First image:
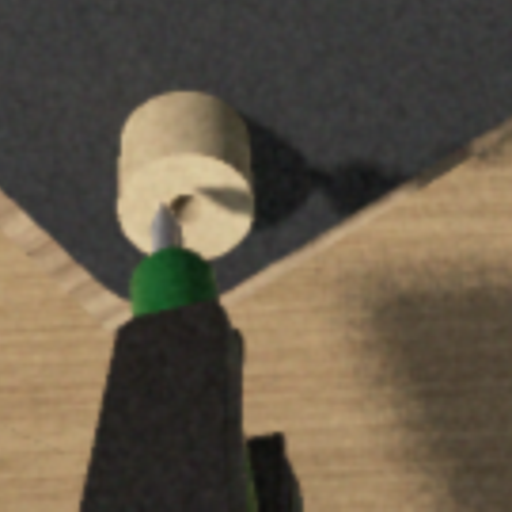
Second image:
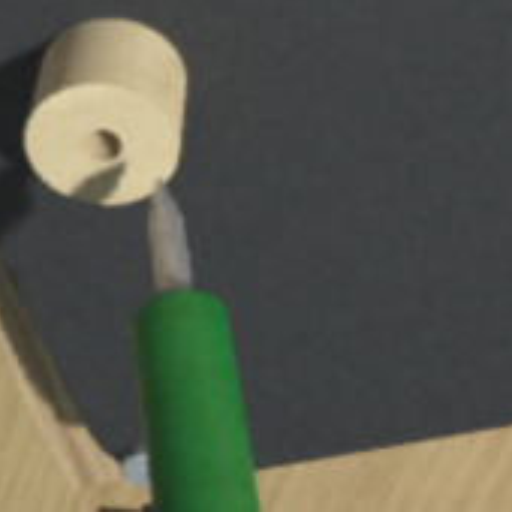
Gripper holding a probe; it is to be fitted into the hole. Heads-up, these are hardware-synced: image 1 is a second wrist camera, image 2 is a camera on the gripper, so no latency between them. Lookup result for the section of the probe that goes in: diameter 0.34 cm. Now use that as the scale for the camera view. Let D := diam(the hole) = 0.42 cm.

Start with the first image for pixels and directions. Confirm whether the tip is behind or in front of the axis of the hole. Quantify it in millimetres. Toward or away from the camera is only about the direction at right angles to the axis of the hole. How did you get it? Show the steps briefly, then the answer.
The first image: tip at (162, 203), hole at (186, 209)
The second image: tip at (158, 178), hole at (102, 145)
Let g be the gap along the axis, d the offset away from the first image's camera, and s the offset to the right in the first image
s ≈ -2.7 mm
In the first image it looks -0.6 mm out along the axis: 0.69 g + 0.72 d + 0.01 s = -0.6
In the second image it looks 6.0 mm across the axis (right is positive): -0.98 d - 0.18 s = 6.0
Solving: g = 5.0 mm, d = -5.6 mm
So: 5.6 mm in front
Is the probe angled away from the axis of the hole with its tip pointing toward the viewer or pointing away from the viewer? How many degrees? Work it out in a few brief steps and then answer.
Tip at (162, 203)
10 mm back along its center line: (169, 256)
If it were straight, that would be at (161, 276)
The difference has a component of 18.1 px toward the viewer
At about 7.6 px/mm, that's 18.1 / 7.6 = 2.4 mm
Its rear end leans asin(2.4 / 10) = 14° that way, so its tip points away from the viewer
So: 14° away
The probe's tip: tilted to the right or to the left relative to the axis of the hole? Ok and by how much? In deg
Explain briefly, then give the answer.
Tip at (162, 203)
10 mm back along its center line: (169, 256)
If it were straight, that would be at (161, 276)
The difference has a component of 7.5 px to the right
At about 9.69 px/mm, that's 7.5 / 9.69 = 0.8 mm
Its rear end leans asin(0.8 / 10) = 5° that way, so its tip points to the left
So: 5° left
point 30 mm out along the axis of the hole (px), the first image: (189, 451)
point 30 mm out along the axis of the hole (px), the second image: (58, 399)
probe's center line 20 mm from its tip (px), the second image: (185, 369)
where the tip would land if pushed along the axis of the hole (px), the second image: (162, 143)
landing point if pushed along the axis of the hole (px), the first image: (162, 170)
